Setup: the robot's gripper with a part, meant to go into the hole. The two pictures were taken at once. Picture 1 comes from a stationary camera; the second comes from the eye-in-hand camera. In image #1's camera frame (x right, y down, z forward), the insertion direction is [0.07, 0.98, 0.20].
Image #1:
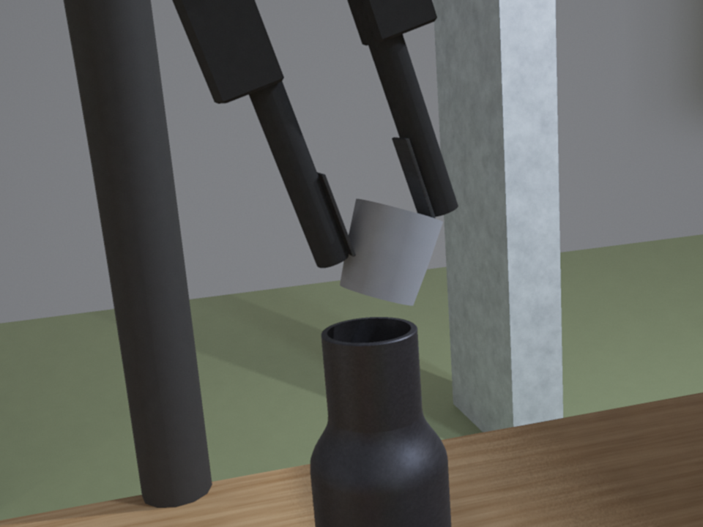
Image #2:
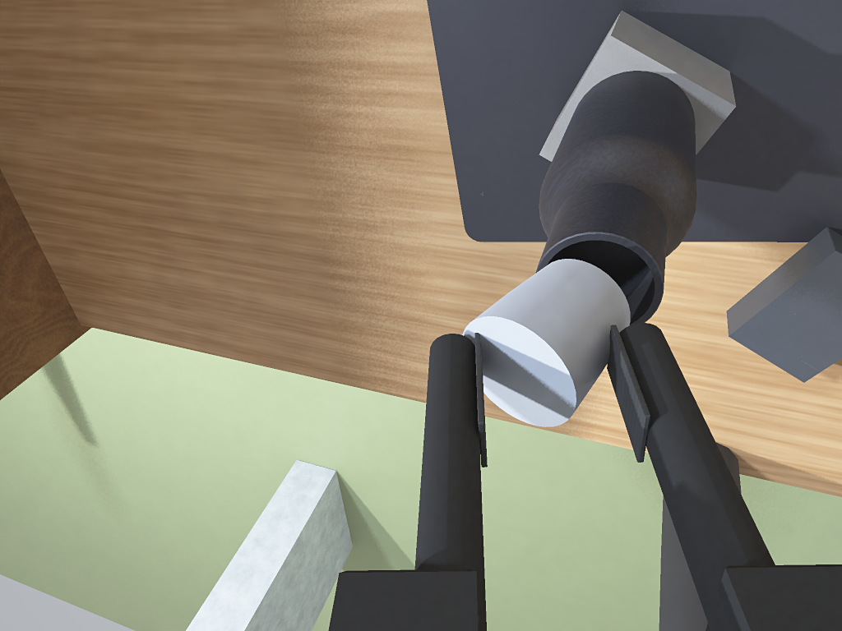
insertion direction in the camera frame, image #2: [0.34, -0.58, 0.74]
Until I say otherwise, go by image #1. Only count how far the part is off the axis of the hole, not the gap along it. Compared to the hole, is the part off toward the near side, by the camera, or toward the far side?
Toward the near side, 2.6 mm.
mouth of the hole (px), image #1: x=369, y=329
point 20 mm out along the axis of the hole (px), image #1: x=365, y=281
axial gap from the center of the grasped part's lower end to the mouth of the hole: 14.8 mm
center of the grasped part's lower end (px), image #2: x=581, y=304
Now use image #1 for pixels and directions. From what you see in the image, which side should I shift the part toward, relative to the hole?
The left
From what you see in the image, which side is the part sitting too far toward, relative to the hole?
The right
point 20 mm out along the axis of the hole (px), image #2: x=588, y=326
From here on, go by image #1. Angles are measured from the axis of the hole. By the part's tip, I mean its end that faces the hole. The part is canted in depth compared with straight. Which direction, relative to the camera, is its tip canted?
Toward the camera
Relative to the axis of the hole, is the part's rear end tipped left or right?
right
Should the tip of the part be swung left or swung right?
It should be swung right.
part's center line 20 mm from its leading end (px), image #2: x=544, y=342
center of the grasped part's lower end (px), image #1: x=376, y=294
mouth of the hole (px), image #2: x=596, y=287
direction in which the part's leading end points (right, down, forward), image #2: [0.65, -0.53, 0.54]
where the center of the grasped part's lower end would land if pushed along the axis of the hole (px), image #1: x=379, y=331
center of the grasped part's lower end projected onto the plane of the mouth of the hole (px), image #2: x=587, y=276
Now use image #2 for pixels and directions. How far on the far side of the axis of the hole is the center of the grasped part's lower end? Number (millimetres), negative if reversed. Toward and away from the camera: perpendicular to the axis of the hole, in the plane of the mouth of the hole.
-3.3
